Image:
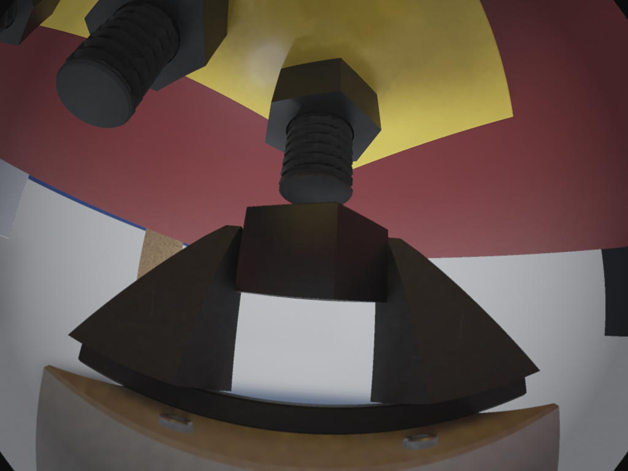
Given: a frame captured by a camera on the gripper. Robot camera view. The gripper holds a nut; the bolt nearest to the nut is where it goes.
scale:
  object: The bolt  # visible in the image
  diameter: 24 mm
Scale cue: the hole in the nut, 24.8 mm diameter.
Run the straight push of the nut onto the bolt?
Yes. It's lined up and straight, so slide it straight on.

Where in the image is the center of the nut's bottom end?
(312, 229)

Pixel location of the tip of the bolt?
(315, 195)

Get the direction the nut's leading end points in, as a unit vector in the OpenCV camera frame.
[0.07, -0.96, 0.28]

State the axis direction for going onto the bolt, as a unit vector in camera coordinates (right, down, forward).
[0.07, -0.96, 0.28]

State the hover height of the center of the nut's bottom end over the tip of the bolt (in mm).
11.4

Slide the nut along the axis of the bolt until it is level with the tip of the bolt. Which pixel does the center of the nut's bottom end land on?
(314, 195)

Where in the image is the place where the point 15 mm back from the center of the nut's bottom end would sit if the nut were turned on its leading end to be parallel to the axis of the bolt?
(308, 280)

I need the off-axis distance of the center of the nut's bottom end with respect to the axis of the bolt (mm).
0.3
